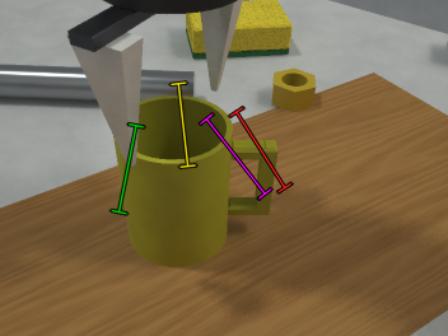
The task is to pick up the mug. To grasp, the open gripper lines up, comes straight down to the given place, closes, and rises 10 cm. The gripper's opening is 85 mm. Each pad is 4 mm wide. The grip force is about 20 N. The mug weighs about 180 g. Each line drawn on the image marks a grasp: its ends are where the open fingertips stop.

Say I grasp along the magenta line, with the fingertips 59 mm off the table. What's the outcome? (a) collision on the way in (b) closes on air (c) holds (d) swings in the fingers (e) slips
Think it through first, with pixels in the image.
Open fingertips: [206, 119] and [265, 193]
Way in: clear.
The fingers overlap it by 14 mm from their tips.
Width at the pads: 12 mm
Once gripped, the pads press on it about 5° from head-on.
Weight: about 180 g
Center of mass: [186, 190], 35 mm horizontally from the middle of where it's gripped
The pads can hold that.
Answer: c
